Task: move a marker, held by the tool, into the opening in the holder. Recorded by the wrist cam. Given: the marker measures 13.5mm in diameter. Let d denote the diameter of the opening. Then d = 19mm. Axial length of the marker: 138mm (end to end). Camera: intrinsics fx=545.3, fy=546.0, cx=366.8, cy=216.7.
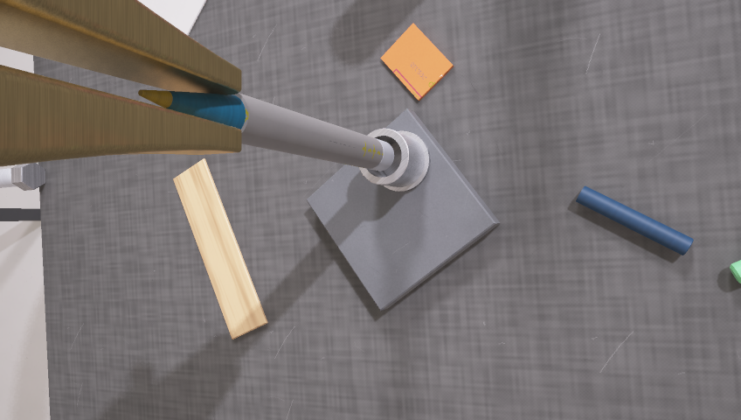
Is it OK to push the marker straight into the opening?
Yes. It's lined up and straight, so slide it straight in.
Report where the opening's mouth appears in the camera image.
(382, 156)
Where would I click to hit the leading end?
(381, 156)
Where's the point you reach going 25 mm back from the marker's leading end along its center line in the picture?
(357, 149)
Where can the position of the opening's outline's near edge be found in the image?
(400, 161)
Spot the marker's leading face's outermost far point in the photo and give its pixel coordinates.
(370, 153)
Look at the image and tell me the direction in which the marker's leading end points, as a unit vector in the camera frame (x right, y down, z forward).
[0.41, 0.00, 0.91]
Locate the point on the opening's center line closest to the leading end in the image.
(381, 156)
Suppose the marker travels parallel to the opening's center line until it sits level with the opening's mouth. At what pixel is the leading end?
(382, 156)
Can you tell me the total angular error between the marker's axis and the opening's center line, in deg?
0°
